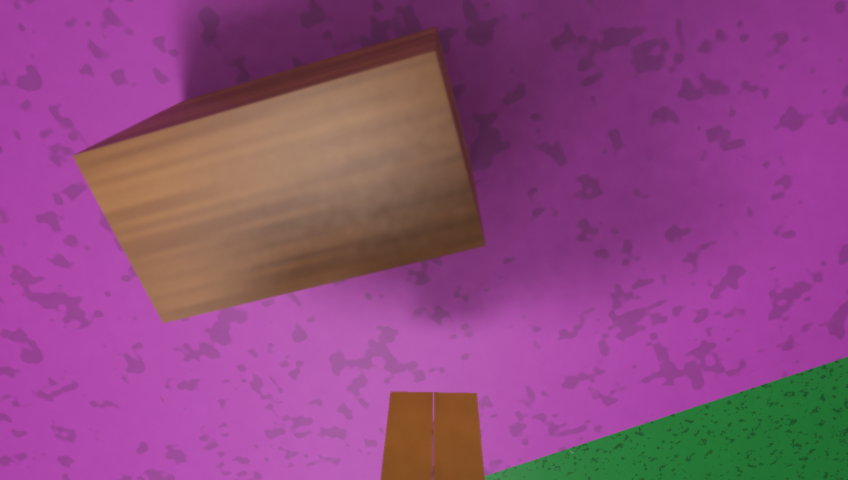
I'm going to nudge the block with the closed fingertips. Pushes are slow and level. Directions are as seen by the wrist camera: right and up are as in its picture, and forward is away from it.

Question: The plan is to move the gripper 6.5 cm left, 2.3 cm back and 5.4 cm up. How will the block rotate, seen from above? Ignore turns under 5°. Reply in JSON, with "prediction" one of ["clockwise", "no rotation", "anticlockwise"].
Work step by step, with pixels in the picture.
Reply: The push goes from (433, 424) to (103, 187).
In the picture, it goes mostly left.
The center of mass is at (311, 162). Projected to the push's height, it's at (296, 184).
The push's line passes below the center of mass.
Pushing left, below the center of mass, turns it clockwise.
Answer: {"prediction": "clockwise"}

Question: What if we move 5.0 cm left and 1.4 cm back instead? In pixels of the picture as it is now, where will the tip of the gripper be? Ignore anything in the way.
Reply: (198, 445)

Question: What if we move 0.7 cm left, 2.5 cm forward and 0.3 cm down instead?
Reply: (405, 406)

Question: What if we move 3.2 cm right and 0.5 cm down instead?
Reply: (569, 443)
